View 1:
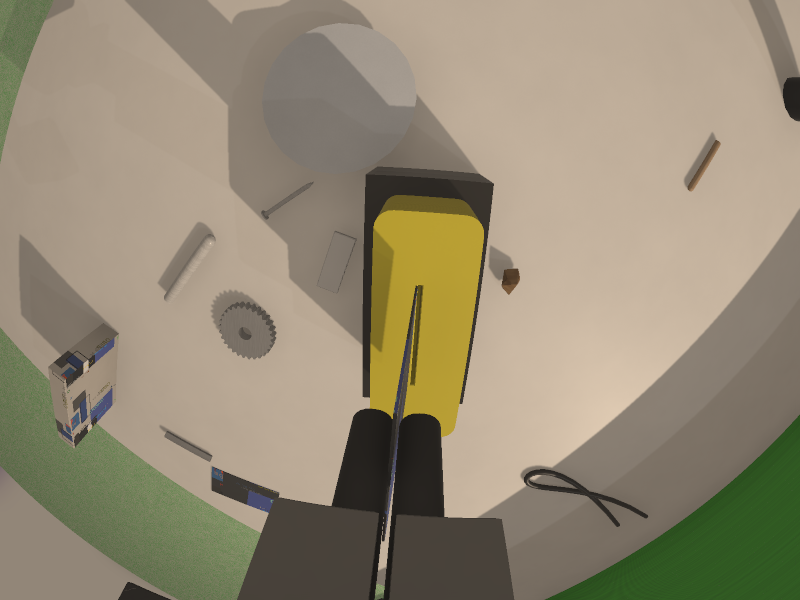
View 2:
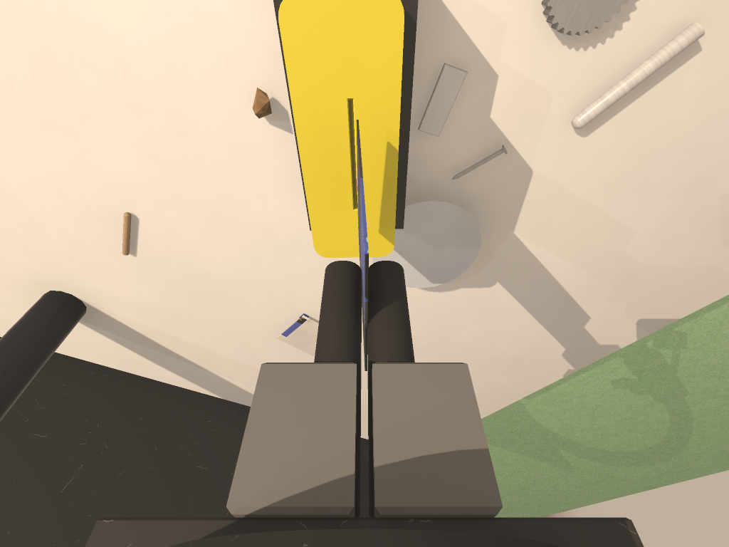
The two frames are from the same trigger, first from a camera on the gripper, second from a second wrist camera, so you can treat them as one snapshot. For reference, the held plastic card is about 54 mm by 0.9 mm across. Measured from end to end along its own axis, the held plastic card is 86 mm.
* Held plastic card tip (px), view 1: (411, 341)
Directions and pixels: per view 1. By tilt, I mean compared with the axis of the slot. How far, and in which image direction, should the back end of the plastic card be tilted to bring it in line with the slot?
2.3° to the right
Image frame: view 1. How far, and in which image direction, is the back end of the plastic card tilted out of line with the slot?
2.3° to the left
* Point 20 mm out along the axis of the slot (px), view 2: (352, 179)
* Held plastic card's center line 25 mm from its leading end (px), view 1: (406, 371)
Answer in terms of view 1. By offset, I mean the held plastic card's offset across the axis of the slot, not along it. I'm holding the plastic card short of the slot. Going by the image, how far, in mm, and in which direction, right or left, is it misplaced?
2 mm, left
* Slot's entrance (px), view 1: (415, 338)
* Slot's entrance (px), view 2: (353, 160)
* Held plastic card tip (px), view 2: (358, 178)
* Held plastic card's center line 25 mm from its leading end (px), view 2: (359, 207)
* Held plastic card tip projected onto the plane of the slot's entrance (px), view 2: (358, 168)
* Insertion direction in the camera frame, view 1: [0.06, -0.41, 0.91]
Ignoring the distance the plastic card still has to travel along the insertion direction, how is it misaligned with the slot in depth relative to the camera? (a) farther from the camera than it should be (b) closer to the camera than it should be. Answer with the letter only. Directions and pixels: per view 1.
b
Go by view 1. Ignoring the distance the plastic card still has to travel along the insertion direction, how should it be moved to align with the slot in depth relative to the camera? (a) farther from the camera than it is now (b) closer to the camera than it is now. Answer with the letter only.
a
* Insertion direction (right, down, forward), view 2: [0.00, -0.67, 0.74]
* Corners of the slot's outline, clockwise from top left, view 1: (417, 285), (422, 286), (414, 384), (410, 384)
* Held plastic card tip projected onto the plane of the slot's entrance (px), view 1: (411, 330)
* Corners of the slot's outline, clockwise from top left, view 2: (348, 100), (353, 100), (357, 209), (353, 209)
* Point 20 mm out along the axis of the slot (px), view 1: (415, 361)
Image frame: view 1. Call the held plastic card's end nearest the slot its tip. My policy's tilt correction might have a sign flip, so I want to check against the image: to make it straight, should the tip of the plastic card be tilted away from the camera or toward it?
The tip should be tilted toward the camera.
